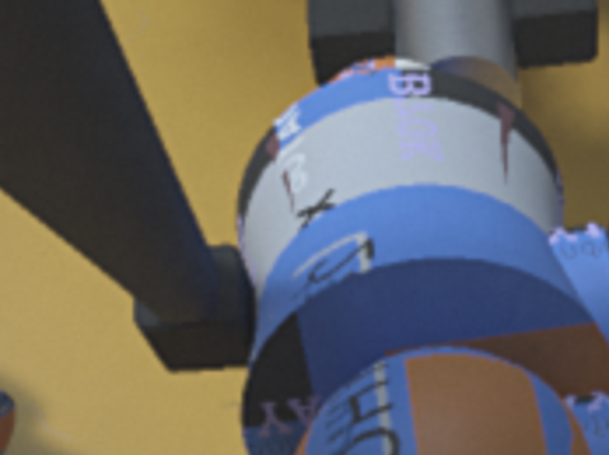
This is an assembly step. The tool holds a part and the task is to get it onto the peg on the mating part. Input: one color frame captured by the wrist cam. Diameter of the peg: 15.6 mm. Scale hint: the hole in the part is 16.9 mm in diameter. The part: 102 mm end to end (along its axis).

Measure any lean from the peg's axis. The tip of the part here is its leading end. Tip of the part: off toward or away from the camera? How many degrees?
Away, 8°
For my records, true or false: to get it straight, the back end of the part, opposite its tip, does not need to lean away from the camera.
False
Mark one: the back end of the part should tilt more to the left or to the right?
left
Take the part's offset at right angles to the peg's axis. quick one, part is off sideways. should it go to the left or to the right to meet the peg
to the right
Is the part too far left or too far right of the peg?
left
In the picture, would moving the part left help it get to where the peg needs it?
No
